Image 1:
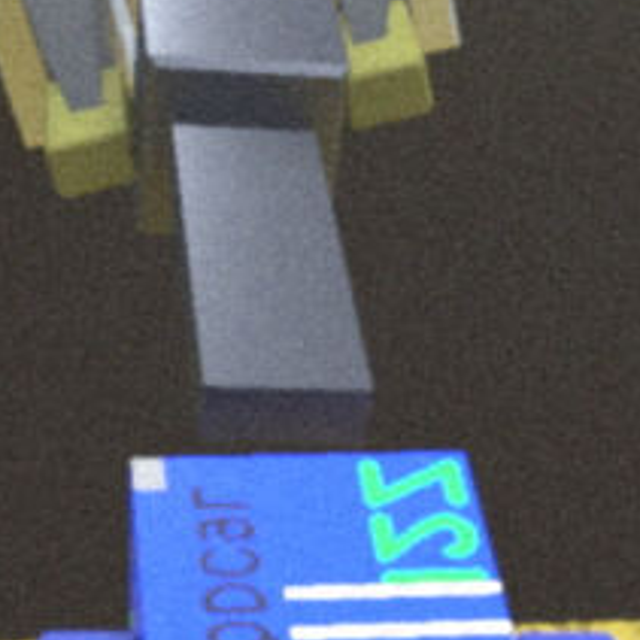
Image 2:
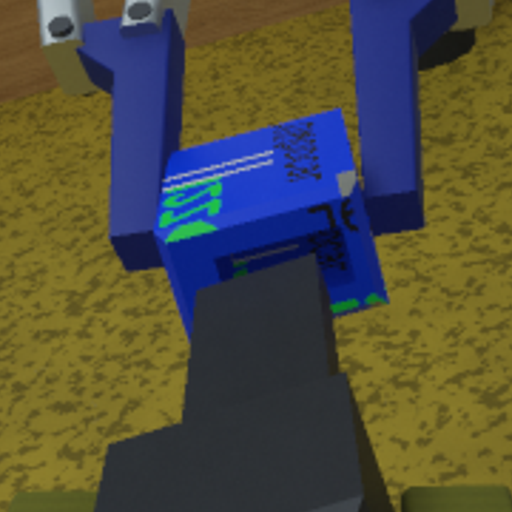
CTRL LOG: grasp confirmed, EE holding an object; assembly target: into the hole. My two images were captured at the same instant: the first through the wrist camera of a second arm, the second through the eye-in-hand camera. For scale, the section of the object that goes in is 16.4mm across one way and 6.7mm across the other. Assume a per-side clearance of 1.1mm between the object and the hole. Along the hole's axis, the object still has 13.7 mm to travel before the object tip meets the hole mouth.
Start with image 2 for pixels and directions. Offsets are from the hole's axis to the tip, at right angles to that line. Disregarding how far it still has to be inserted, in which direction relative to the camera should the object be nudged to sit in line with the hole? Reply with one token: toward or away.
away
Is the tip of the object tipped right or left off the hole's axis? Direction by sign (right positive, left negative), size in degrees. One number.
0
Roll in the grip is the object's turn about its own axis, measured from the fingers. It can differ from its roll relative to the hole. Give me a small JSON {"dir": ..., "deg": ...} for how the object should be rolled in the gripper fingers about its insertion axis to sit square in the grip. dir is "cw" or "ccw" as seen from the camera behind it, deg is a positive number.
{"dir": "cw", "deg": 18}
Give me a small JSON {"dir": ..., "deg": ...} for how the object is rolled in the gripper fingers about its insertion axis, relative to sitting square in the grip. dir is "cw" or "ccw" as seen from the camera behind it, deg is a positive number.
{"dir": "ccw", "deg": 18}
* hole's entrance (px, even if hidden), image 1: [272, 531]
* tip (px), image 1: [285, 415]
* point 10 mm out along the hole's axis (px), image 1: [262, 464]
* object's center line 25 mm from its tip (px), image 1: [261, 273]
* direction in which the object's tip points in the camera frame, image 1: [0.12, 0.67, -0.74]
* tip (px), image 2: [263, 293]
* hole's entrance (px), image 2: [285, 270]
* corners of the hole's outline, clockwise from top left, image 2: [213, 258], [341, 225], [356, 281], [230, 314]
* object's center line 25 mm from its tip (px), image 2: [264, 382]
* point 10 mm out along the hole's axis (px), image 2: [287, 298]
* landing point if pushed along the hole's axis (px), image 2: [263, 255]
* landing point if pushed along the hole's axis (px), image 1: [300, 505]
